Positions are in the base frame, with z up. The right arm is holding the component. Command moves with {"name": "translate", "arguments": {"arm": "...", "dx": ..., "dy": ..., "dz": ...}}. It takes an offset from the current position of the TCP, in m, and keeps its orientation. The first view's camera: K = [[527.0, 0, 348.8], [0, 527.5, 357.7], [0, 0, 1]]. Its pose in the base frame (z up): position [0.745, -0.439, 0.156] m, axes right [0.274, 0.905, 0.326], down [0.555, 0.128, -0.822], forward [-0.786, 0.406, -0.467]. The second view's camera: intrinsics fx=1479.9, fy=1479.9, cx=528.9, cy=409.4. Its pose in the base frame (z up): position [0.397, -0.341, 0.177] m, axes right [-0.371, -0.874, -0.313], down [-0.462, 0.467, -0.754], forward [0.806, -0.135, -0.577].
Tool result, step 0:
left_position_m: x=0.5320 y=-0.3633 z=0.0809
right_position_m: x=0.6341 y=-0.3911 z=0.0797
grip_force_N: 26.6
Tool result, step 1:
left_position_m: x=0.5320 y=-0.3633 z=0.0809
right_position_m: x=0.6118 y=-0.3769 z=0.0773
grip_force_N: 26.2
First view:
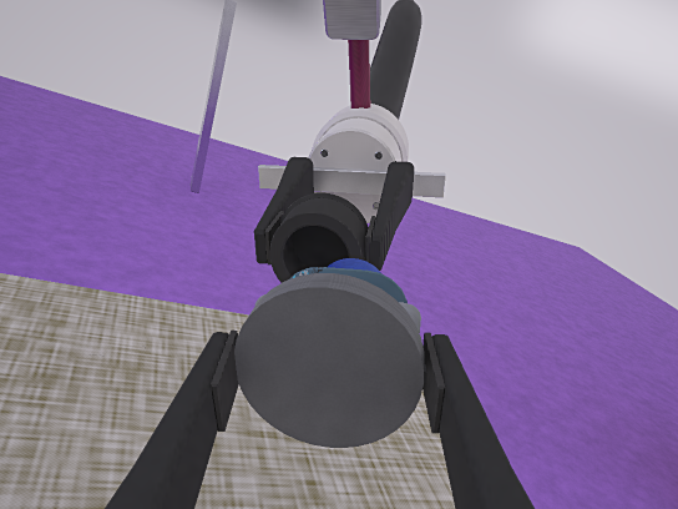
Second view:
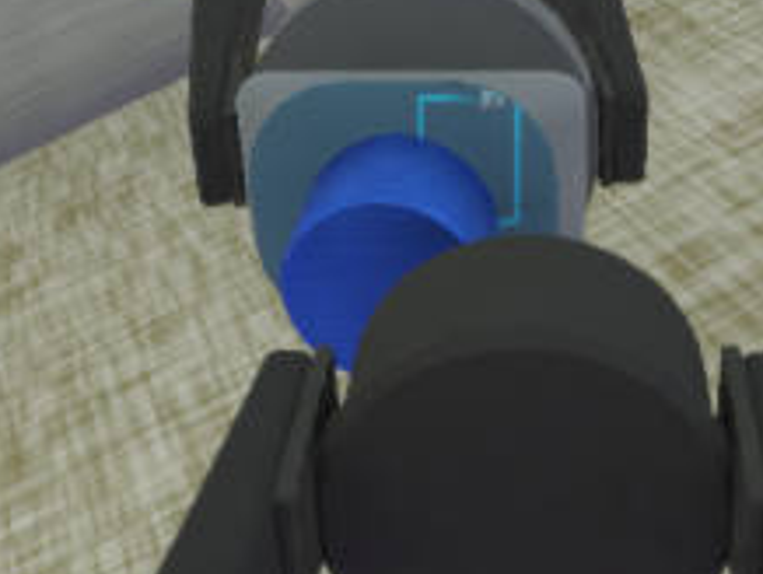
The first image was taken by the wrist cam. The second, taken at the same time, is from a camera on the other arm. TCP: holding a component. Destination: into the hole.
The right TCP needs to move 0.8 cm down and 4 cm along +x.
{"name": "translate", "arguments": {"arm": "right", "dx": 0.0400, "dy": 0.0000, "dz": -0.0080}}
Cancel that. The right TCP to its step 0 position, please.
{"name": "translate", "arguments": {"arm": "right", "dx": 0.0223, "dy": -0.0142, "dz": 0.0024}}
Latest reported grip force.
26.2 N
